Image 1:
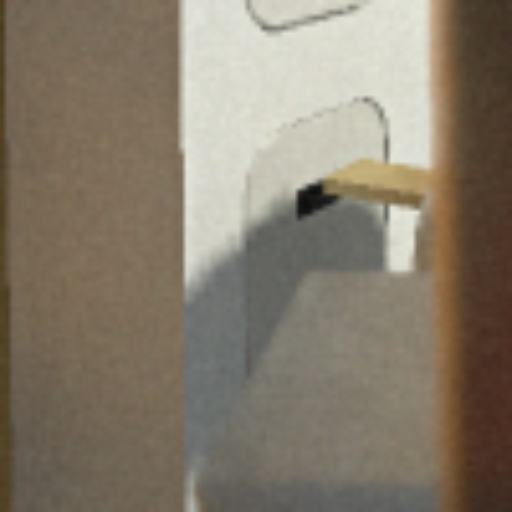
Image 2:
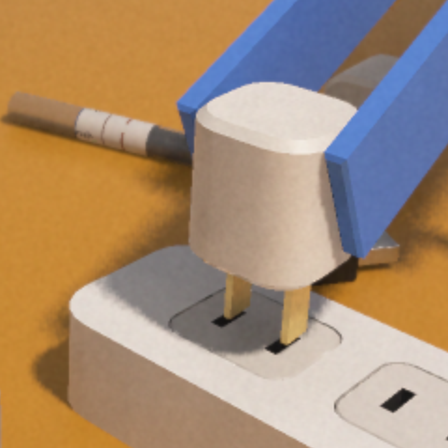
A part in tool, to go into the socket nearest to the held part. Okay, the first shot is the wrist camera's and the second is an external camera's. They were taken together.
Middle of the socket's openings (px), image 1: [320, 259]
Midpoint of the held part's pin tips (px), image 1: [342, 239]
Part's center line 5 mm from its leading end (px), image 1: [386, 247]
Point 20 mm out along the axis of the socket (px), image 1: [502, 297]
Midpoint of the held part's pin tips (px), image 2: [264, 325]
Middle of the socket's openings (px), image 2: [255, 330]
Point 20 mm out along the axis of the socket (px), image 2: [262, 234]
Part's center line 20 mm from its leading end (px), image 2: [272, 228]
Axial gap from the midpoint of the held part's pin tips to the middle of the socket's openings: 2 mm
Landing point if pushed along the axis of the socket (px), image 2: [263, 335]
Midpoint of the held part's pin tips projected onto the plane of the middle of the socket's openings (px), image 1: [322, 235]
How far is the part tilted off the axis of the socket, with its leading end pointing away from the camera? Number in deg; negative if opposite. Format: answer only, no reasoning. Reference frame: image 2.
1
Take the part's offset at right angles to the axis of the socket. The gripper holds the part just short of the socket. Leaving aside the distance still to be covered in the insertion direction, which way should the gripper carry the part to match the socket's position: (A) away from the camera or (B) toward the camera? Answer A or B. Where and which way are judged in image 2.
A
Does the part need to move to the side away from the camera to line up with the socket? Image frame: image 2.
Yes
